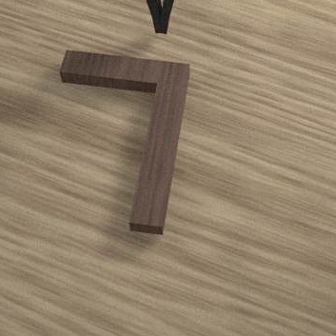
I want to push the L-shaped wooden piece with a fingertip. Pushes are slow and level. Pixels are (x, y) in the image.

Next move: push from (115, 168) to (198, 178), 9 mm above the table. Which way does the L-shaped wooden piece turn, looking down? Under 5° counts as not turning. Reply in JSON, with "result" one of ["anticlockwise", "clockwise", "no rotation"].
{"result": "anticlockwise"}
